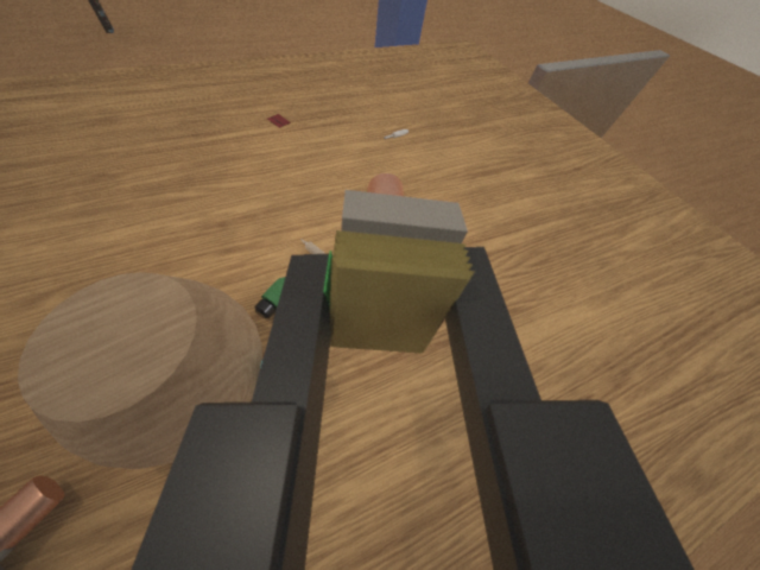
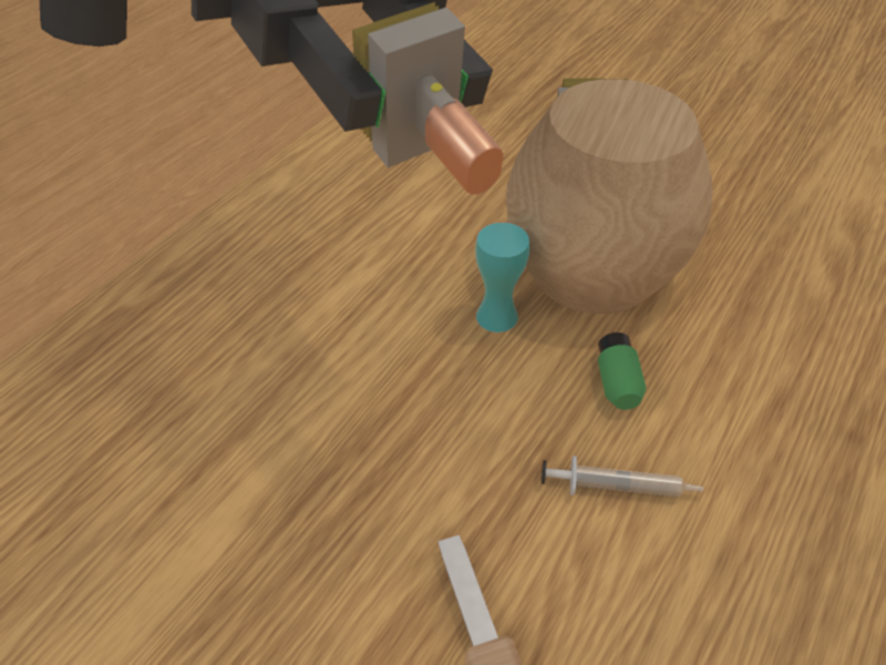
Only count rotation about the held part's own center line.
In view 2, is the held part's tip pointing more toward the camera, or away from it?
Toward
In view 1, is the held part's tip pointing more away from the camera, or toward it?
Away
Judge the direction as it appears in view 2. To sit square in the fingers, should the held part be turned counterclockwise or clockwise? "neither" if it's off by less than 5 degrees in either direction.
Clockwise
